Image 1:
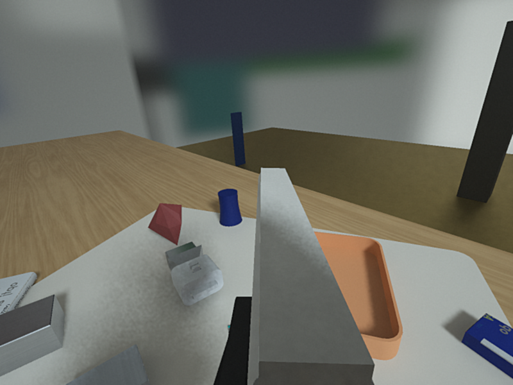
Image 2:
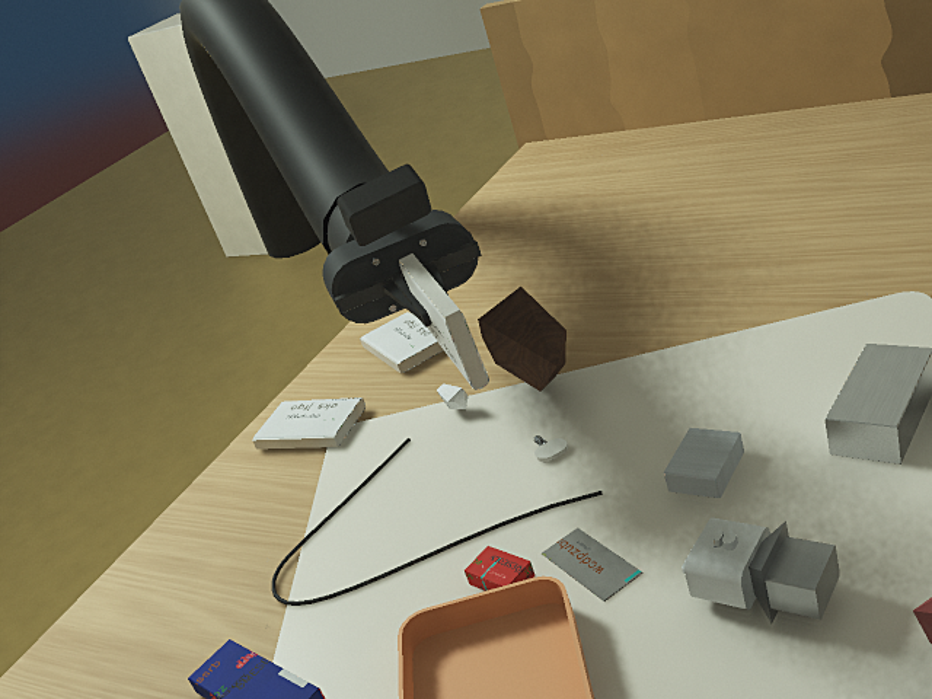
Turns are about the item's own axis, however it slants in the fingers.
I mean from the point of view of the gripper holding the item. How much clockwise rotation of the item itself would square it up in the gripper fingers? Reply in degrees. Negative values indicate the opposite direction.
-4
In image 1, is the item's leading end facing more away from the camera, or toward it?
Away
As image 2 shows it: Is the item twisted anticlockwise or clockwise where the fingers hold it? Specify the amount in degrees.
Anticlockwise, 4°
